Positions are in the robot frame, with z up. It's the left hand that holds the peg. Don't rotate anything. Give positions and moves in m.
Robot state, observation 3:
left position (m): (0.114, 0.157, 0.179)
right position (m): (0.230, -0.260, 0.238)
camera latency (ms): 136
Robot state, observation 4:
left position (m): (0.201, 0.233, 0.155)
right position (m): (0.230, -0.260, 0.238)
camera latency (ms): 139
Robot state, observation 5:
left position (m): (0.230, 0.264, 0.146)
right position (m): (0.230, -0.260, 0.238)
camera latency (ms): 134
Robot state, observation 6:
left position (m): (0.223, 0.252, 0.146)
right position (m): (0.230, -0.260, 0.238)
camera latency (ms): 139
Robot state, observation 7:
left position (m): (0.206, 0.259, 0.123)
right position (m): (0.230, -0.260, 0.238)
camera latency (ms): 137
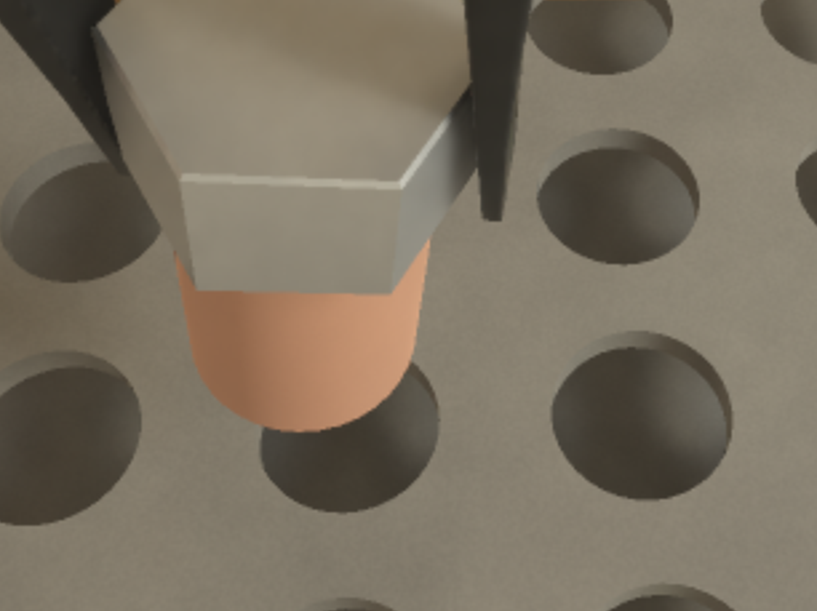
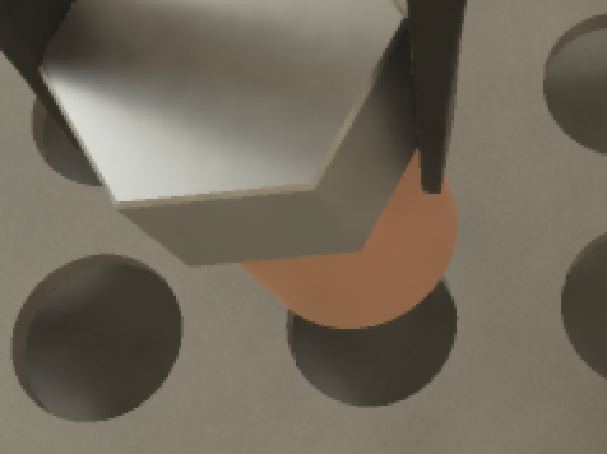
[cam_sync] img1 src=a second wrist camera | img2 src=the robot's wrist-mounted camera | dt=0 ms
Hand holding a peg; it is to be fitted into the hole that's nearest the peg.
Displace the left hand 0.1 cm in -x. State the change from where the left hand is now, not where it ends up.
(-0.001, 0.000, 0.000)
